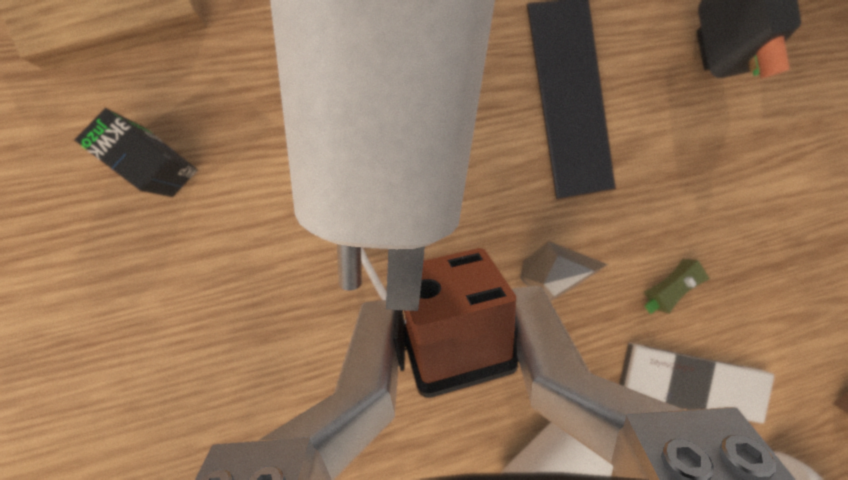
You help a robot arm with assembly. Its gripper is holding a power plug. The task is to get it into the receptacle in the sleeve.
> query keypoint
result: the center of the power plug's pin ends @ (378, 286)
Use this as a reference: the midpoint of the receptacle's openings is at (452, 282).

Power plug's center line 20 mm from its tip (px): (380, 201)
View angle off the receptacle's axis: 48 deg
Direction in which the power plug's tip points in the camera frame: [-0.09, 0.83, 0.55]
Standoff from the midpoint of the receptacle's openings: 2 mm
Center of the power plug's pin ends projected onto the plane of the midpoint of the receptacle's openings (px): (380, 295)
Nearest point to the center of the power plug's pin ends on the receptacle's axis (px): (452, 273)

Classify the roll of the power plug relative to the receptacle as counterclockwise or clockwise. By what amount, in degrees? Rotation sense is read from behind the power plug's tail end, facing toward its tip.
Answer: 13 deg clockwise

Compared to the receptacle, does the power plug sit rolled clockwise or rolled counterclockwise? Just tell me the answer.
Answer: Clockwise

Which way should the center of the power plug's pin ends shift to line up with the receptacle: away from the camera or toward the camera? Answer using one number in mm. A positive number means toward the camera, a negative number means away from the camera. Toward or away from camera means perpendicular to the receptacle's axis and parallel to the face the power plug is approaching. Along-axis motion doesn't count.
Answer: -1

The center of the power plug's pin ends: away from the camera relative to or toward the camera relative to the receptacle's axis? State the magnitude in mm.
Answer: 1 mm toward

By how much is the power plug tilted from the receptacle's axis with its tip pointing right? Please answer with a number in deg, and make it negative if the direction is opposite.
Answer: -11

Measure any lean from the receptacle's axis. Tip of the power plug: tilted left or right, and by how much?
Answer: Left by 11°
